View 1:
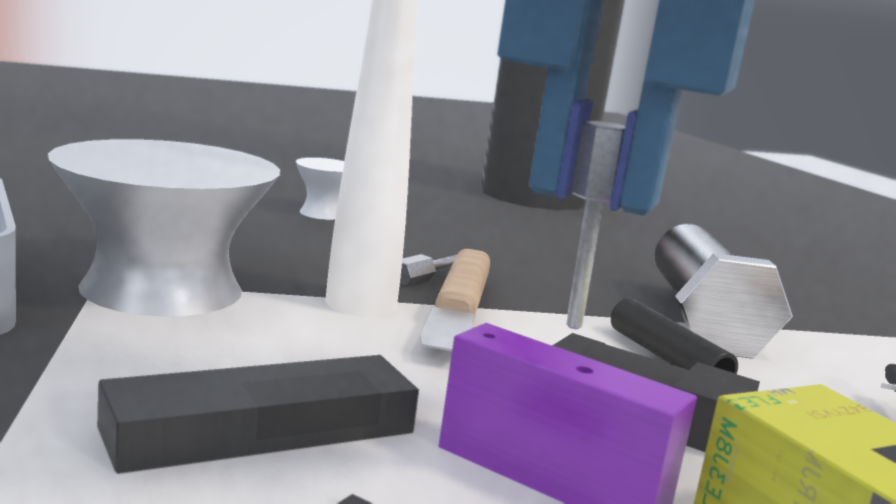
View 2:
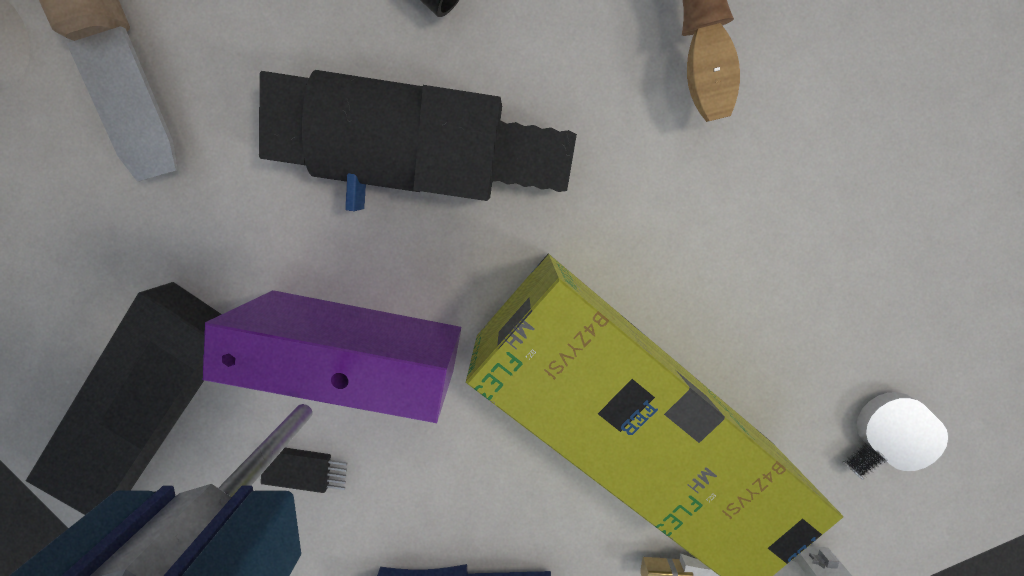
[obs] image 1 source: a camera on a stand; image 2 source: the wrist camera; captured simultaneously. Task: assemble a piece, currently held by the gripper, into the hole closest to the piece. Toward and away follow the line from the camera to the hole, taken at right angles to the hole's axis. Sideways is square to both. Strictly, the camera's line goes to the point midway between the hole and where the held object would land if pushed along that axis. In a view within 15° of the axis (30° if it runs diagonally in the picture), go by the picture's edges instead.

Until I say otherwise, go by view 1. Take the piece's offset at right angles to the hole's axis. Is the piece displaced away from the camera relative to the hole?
No
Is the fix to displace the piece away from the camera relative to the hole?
Yes
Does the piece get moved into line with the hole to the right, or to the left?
right
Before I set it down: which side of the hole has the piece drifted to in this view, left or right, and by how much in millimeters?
Left, 4.6 millimeters
